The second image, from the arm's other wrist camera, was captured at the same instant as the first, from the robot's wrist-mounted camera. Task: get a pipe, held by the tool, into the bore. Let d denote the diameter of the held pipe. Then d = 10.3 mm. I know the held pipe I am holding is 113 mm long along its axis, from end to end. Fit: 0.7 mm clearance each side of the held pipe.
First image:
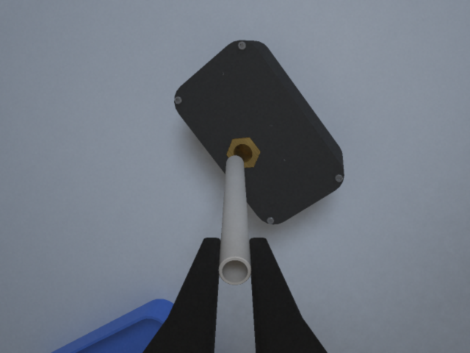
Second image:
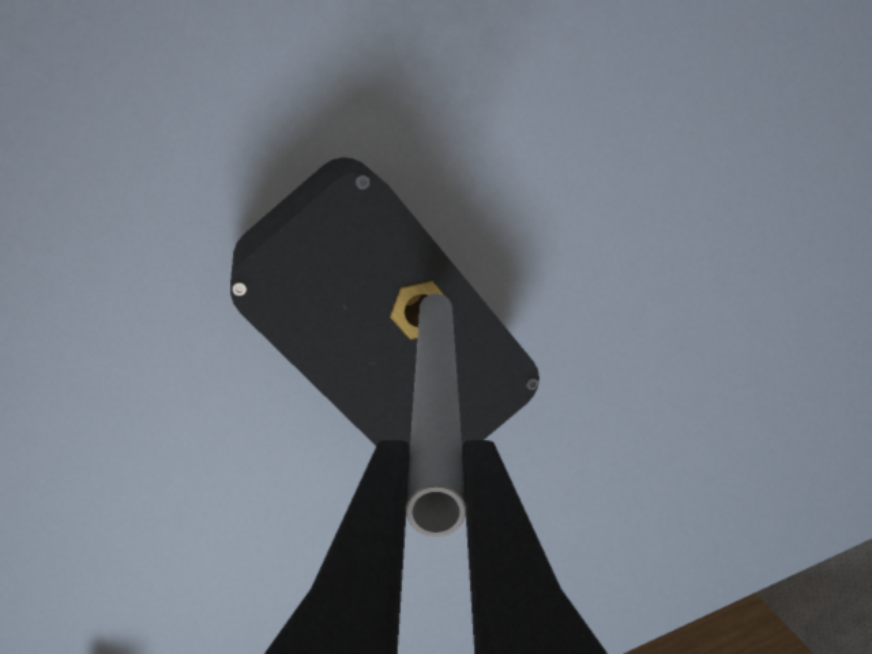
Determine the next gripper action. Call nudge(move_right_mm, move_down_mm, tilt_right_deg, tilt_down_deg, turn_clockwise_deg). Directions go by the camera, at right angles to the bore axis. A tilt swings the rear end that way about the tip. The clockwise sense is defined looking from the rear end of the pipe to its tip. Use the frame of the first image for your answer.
nudge(2.4, -3.7, -13, 0, 0)
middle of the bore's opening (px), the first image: [242, 153]
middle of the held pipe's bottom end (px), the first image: [234, 163]
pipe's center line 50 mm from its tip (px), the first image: [234, 195]
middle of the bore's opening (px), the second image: [421, 310]
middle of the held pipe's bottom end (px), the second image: [436, 309]
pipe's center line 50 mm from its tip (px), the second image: [436, 369]
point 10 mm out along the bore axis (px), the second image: [428, 320]
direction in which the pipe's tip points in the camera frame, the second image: [0.00, -0.33, 0.95]
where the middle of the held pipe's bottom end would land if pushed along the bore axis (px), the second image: [428, 299]
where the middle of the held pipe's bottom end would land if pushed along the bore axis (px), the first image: [238, 159]
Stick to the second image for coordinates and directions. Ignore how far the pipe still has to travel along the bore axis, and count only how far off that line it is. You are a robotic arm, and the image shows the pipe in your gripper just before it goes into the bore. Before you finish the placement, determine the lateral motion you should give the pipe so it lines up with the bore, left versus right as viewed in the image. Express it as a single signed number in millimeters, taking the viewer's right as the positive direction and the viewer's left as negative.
-2.4 mm
